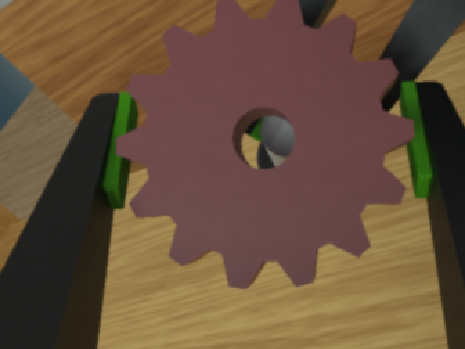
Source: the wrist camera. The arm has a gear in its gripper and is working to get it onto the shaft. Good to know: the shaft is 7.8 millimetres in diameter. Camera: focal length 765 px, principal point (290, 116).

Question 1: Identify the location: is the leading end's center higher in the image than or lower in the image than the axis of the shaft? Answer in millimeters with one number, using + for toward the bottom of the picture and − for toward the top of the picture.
+2
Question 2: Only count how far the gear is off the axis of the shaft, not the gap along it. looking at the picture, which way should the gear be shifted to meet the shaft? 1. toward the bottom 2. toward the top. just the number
2
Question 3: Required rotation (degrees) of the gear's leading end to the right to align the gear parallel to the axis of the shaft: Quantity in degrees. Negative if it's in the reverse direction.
-3
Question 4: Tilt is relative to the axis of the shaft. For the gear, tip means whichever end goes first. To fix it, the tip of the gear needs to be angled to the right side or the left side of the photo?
It needs to be angled to the left side.
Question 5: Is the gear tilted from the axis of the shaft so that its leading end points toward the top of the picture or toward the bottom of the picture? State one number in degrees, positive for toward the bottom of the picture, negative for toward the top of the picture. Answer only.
0
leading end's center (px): (270, 144)
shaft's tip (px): (287, 130)
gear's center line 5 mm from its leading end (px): (266, 141)
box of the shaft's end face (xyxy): [260, 104, 313, 157]
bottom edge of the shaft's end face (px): (287, 157)
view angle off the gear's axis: 7°
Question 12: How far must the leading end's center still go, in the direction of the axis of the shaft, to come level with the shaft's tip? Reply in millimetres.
Hard to tell from nearly end-on: probably 0 to 7 mm. A side view would help.
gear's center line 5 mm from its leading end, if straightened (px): (268, 140)
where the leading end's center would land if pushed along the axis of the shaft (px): (271, 146)
